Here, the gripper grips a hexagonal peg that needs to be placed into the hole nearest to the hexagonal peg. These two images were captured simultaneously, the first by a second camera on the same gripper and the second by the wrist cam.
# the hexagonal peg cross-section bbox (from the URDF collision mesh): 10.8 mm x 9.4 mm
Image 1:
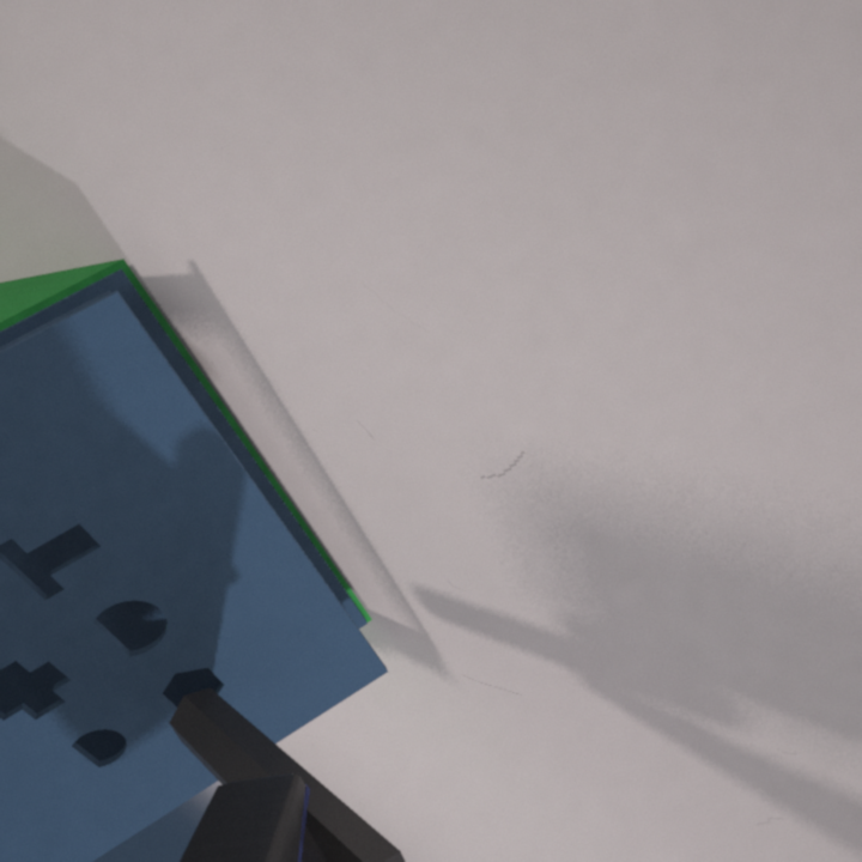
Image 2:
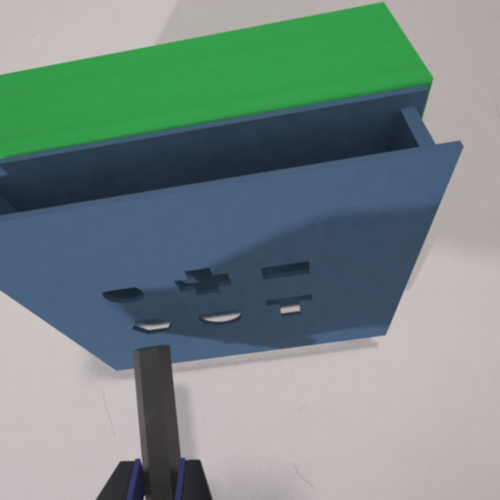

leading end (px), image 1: (195, 714)
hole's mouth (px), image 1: (192, 690)
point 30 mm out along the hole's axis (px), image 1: (202, 823)
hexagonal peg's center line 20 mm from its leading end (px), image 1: (248, 763)
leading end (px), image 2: (151, 347)
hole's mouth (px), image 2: (152, 326)
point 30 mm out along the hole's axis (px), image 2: (144, 435)
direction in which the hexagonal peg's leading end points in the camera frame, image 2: [-0.13, -0.98, 0.15]
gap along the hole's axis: 6 mm
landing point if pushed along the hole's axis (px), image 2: (152, 327)
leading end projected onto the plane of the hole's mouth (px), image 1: (194, 689)
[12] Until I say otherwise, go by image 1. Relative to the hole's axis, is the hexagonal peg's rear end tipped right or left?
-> right
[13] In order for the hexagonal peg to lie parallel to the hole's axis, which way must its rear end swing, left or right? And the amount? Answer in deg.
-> 23° left
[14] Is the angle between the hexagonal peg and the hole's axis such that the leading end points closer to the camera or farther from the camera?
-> farther
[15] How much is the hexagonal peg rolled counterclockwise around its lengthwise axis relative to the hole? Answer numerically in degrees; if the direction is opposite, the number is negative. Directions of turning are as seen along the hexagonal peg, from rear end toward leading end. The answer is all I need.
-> -10
